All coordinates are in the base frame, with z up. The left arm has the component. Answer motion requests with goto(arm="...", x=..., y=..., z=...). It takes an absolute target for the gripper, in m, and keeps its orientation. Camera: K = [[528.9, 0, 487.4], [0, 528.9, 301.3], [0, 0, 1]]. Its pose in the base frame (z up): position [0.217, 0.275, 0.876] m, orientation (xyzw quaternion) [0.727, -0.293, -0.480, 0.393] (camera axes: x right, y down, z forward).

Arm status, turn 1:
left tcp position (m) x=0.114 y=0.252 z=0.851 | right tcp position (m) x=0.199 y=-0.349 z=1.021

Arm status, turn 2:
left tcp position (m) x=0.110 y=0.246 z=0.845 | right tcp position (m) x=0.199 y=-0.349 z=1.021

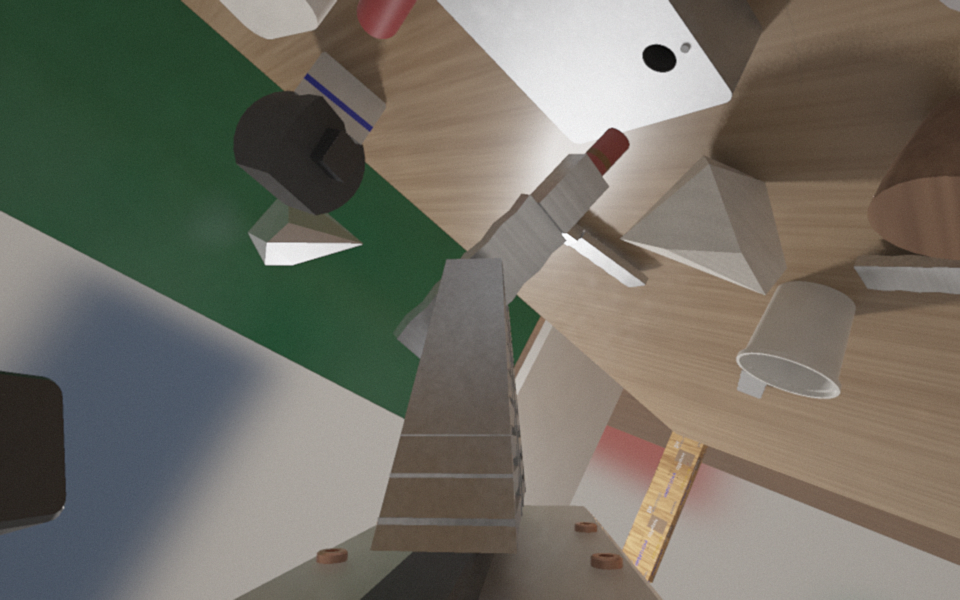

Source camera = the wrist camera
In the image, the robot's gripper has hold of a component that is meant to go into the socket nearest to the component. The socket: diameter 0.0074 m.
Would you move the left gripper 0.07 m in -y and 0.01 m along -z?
goto(arm="left", x=0.110, y=0.176, z=0.835)

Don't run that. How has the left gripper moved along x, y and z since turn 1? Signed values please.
x=-0.004 y=-0.006 z=-0.006
